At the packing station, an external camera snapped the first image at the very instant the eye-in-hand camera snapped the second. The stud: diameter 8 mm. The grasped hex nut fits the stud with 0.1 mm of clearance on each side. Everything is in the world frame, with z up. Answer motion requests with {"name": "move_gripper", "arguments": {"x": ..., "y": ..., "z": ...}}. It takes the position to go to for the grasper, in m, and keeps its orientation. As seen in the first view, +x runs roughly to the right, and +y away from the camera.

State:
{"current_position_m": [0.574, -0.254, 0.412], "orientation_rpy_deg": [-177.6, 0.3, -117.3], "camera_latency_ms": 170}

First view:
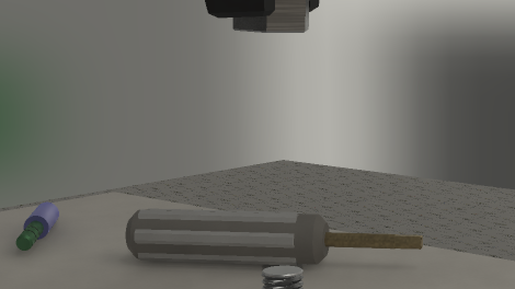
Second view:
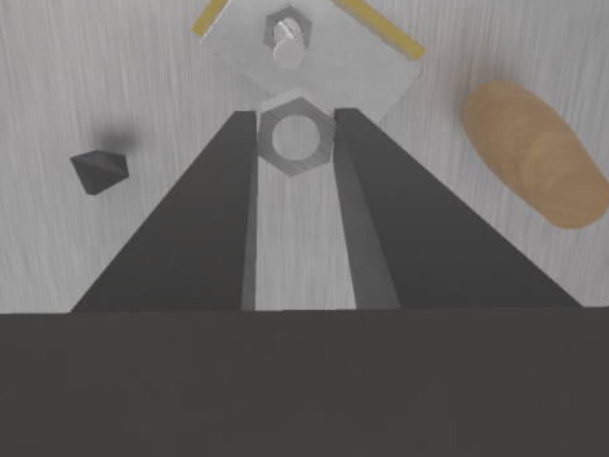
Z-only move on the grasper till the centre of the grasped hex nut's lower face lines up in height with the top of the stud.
{"name": "move_gripper", "arguments": {"x": 0.574, "y": -0.254, "z": 0.368}}

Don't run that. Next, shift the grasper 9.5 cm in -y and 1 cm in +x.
{"name": "move_gripper", "arguments": {"x": 0.584, "y": -0.349, "z": 0.412}}
